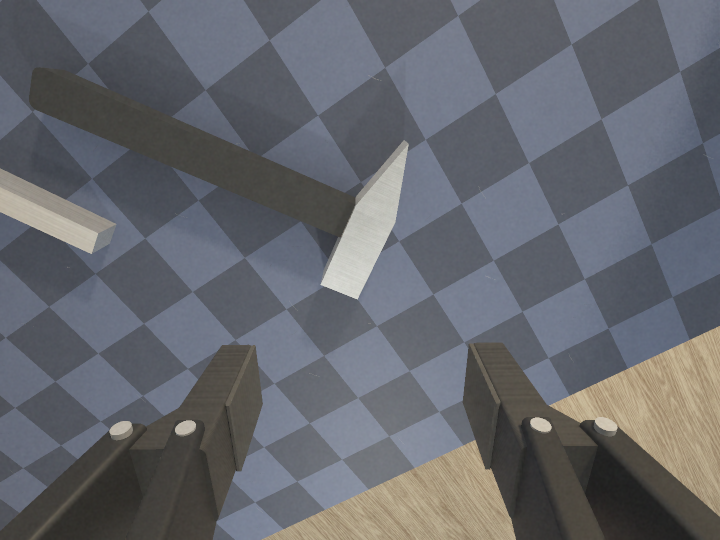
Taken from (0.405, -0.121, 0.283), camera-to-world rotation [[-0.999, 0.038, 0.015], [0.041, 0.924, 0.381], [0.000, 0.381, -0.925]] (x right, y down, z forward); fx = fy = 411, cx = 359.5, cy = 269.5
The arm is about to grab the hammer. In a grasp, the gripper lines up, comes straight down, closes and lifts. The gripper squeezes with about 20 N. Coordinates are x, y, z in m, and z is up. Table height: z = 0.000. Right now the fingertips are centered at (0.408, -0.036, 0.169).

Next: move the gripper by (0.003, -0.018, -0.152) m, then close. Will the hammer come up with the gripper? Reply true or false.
false

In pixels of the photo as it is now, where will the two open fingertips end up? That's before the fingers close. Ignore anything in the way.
(303, 211) and (408, 210)

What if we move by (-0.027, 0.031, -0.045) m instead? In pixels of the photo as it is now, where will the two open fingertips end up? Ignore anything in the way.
(348, 367) and (496, 366)

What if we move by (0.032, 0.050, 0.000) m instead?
(192, 485) and (373, 483)

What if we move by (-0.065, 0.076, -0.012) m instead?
(439, 499) and (599, 498)

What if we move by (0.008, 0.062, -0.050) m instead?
(282, 416) and (419, 415)

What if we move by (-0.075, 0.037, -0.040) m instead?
(452, 381) and (603, 379)

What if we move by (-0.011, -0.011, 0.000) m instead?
(287, 346) and (500, 344)

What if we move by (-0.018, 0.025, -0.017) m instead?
(323, 399) and (498, 398)
